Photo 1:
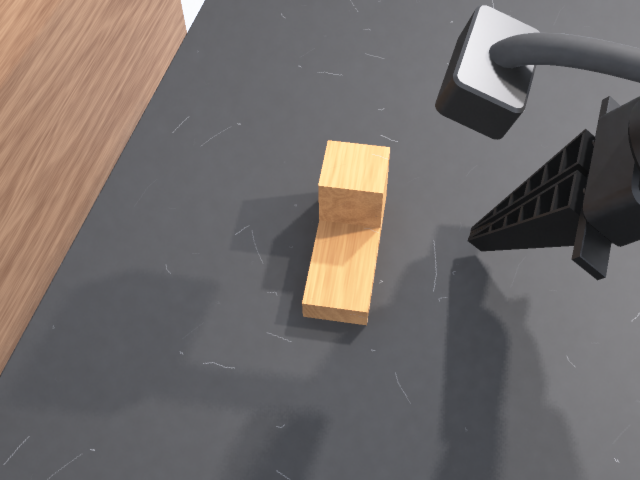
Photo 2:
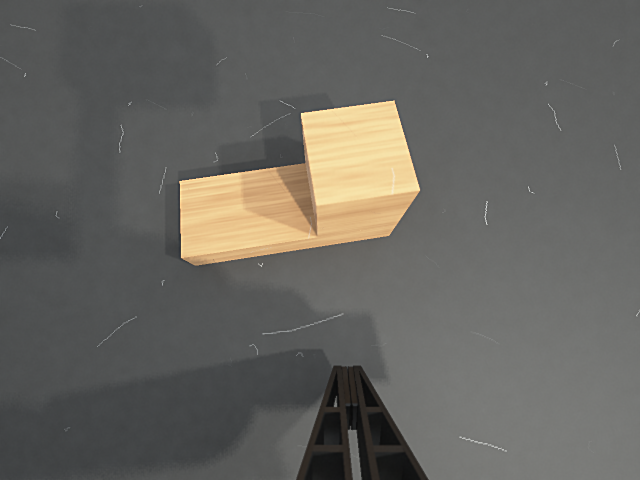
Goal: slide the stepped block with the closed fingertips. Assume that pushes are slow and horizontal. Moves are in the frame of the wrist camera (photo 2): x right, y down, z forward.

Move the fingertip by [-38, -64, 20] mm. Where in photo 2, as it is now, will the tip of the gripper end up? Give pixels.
[261, 219]

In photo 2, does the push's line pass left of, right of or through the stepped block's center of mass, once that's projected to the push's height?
Left of it

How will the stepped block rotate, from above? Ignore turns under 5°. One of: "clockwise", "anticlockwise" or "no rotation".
clockwise
